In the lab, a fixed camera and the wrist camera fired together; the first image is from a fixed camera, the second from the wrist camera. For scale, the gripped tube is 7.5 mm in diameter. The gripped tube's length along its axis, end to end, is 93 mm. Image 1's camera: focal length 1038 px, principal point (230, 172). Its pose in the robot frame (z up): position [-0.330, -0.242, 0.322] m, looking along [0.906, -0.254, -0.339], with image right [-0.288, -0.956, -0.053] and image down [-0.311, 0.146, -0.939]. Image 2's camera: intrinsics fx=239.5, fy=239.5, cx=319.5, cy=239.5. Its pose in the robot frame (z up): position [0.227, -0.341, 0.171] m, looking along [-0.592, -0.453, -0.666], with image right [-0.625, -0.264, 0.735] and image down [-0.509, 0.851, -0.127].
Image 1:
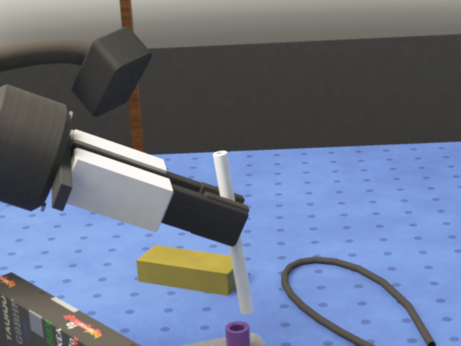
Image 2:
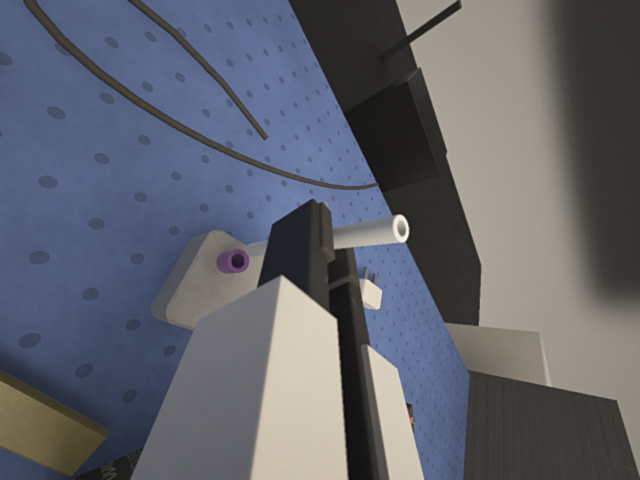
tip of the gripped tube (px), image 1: (247, 311)
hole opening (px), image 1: (237, 326)
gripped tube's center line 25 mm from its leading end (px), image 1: (240, 269)
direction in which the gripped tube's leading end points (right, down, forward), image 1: [0.16, 0.95, 0.28]
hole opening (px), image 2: (238, 260)
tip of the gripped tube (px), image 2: (251, 250)
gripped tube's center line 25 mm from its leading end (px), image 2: (274, 246)
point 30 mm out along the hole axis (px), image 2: (270, 256)
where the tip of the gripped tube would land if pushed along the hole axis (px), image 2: (243, 251)
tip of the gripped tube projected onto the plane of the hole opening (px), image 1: (247, 325)

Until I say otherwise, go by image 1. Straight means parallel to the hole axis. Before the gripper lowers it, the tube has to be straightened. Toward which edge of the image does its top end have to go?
Right

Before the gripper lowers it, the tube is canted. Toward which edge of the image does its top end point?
Left

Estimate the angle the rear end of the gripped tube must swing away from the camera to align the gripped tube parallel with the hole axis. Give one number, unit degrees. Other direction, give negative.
-3

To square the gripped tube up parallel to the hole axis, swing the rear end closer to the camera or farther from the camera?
closer

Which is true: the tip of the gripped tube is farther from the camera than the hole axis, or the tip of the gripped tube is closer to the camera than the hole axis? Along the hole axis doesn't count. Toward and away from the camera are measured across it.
farther

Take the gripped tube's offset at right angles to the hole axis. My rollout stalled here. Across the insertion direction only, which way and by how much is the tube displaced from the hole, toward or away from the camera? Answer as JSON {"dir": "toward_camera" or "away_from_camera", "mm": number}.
{"dir": "away_from_camera", "mm": 1.4}

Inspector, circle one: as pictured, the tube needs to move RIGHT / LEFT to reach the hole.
Left

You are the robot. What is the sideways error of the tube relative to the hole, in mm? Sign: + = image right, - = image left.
+6.1 mm

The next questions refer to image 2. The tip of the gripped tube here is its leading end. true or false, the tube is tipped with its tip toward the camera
false

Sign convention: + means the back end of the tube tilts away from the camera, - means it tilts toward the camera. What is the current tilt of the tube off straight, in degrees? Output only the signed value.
-7
